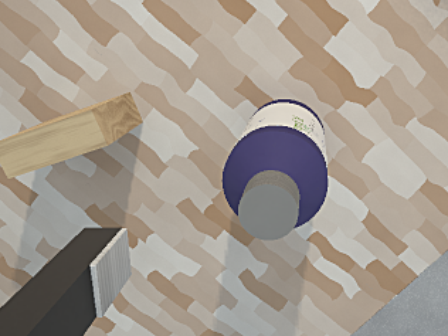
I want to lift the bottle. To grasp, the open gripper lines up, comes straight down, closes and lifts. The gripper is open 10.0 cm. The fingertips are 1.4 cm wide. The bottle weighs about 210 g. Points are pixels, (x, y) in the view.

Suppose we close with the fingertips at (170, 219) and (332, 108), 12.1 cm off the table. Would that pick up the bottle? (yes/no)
no
